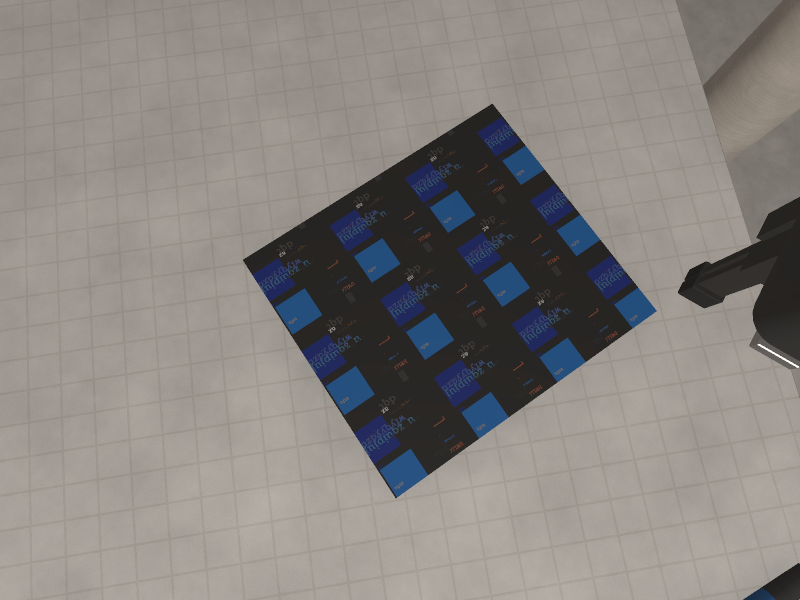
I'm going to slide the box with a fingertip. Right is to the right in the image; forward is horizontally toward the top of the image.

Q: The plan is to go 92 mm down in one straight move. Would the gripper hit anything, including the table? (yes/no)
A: yes
